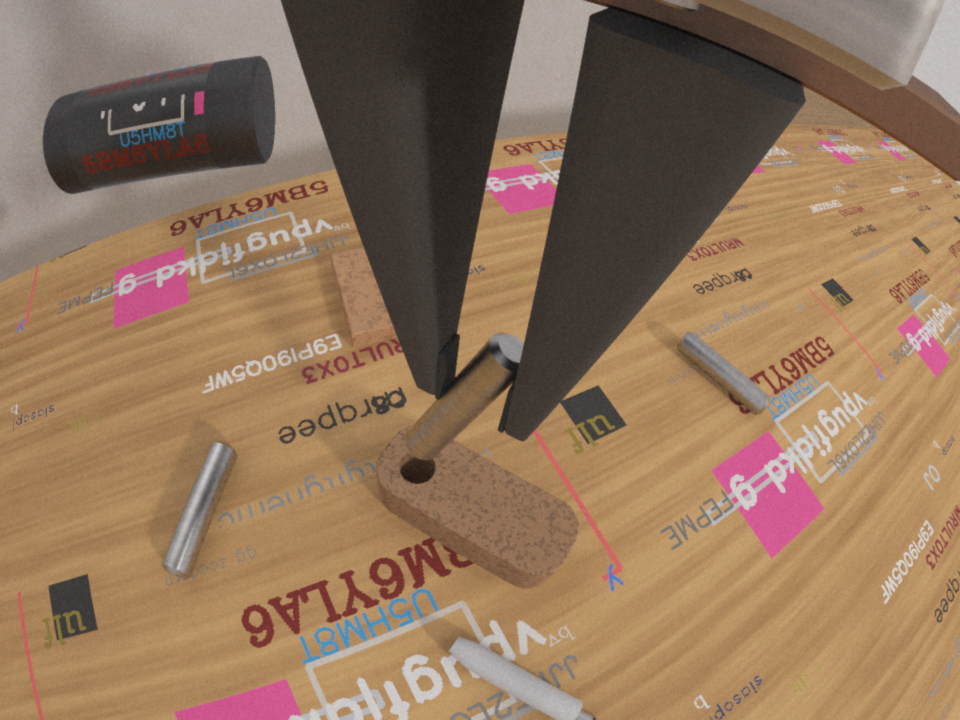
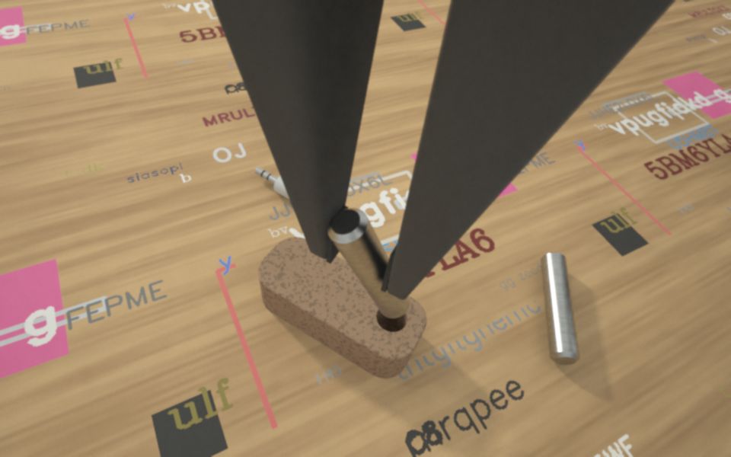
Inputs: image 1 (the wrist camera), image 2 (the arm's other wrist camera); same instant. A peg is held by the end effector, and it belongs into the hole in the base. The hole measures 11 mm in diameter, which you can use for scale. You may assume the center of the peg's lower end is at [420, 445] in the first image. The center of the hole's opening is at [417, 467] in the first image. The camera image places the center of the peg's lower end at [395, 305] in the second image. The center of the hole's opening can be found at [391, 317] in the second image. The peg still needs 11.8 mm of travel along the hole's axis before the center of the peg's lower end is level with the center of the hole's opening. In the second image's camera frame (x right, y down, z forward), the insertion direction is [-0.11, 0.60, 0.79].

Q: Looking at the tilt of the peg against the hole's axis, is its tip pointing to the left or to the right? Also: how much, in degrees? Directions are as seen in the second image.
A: 21.7° right
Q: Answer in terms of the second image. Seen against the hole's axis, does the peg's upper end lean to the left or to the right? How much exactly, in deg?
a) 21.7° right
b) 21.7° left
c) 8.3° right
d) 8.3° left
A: b
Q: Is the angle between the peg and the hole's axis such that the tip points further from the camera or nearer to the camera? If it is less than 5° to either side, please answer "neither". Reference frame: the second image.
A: Further
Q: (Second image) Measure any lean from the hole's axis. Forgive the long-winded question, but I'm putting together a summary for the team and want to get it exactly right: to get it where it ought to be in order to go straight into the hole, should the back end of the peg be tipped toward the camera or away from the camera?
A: Away
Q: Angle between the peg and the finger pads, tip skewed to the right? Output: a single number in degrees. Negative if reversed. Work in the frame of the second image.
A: 19.9
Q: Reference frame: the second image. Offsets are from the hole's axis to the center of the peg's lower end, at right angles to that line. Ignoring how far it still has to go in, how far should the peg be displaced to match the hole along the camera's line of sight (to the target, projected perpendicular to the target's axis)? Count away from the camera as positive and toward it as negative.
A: +1.5 mm
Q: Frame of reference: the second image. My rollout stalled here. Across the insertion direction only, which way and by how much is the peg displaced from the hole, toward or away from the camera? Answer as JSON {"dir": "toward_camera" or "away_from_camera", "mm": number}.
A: {"dir": "toward_camera", "mm": 1.5}
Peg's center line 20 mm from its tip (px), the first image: [452, 411]
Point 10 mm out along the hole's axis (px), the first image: [417, 452]
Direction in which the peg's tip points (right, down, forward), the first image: [-0.50, 0.55, 0.67]
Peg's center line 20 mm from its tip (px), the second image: [378, 276]
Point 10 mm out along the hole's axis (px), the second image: [396, 304]
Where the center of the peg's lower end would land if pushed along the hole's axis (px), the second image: [390, 320]
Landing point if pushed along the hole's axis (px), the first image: [419, 463]
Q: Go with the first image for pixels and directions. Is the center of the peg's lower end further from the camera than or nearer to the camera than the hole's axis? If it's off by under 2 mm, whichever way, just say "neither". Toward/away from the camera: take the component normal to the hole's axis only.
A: neither
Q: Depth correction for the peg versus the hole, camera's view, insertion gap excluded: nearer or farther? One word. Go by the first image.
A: nearer
